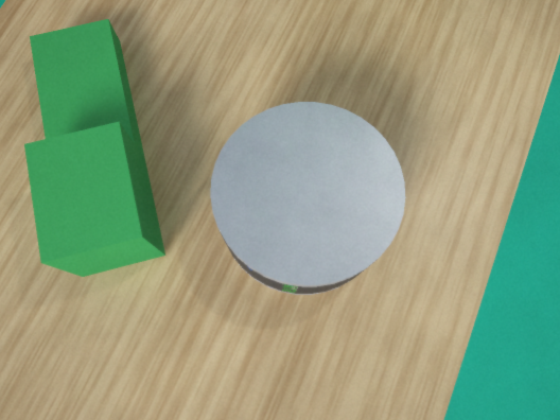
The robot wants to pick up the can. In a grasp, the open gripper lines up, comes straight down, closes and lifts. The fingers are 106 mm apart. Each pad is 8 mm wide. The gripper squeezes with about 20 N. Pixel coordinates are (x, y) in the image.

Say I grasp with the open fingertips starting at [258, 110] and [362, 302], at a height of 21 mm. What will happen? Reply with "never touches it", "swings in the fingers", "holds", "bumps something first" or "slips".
holds
